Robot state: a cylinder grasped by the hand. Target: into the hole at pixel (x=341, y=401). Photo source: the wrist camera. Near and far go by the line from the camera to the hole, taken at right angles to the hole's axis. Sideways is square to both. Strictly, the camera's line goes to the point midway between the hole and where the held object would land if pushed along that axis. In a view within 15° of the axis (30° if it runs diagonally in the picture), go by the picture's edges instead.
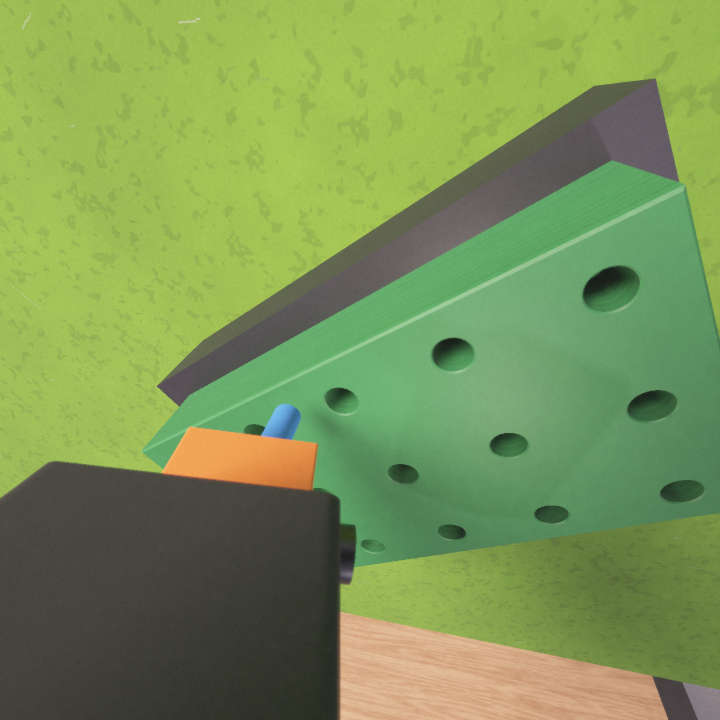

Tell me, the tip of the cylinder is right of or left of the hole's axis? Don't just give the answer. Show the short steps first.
Leading end at (288, 413), hole at (341, 401)
Gap along the axis ≈ 6.4 mm
Pushed straight in, it lands at (298, 393)
Its miss has a component of 42.9 px left
Scale that way ≈ 4.6 px/mm
Offset = 42.9 / 4.6 = 9.3 mm
=> Left
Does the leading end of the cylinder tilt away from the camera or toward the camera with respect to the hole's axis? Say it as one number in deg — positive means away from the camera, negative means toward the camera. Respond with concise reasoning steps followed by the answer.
If it were straight, the cylinder would be seen about 48° from end-on
It's seen about 43° from end-on
Its back end leans 48 - 43 = 5° toward the camera, so its leading end points away from the camera
=> 5
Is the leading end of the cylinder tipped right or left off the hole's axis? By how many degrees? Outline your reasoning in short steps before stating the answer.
Leading end at (288, 413)
10 mm back along its center line: (271, 448)
If it were straight, that would be at (270, 451)
The difference has a component of 0.8 px right
At about 5.53 px/mm, that's 0.8 / 5.53 = 0.1 mm
Its back end leans asin(0.1 / 10) = 1° that way, so its leading end points left
=> Left, 1°
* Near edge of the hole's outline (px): (347, 390)
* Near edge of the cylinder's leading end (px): (291, 405)
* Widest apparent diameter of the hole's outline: 35 px
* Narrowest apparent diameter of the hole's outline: 25 px
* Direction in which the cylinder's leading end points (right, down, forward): [0.13, -0.50, 0.86]
